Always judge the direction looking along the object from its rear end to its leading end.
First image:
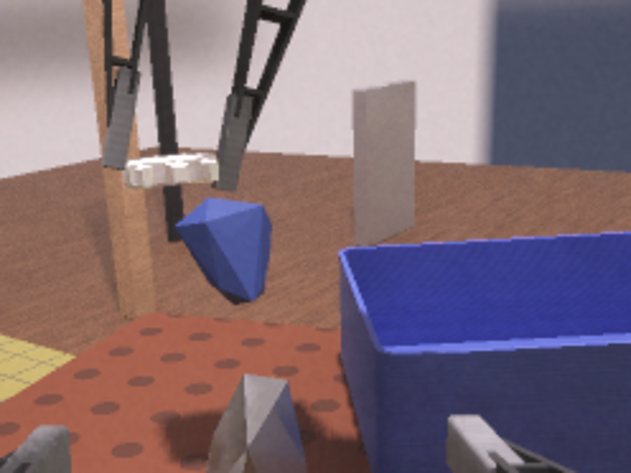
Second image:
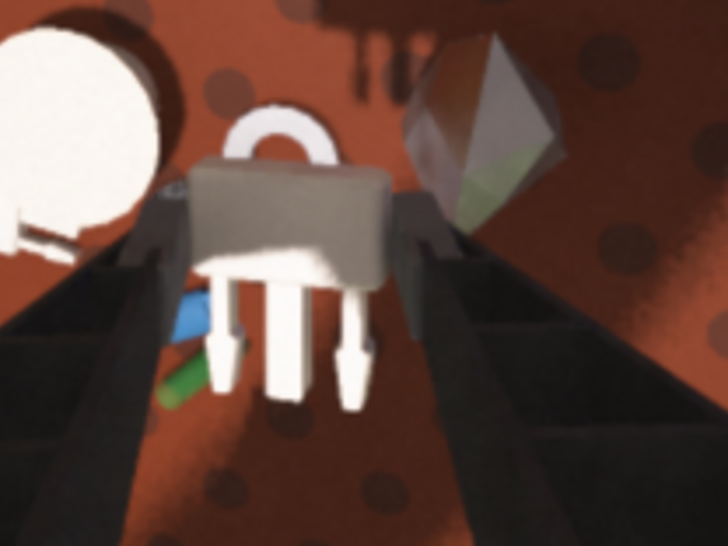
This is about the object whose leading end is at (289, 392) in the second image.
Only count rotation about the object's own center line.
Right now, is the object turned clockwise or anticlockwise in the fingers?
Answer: Clockwise

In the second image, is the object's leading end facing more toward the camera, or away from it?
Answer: Away
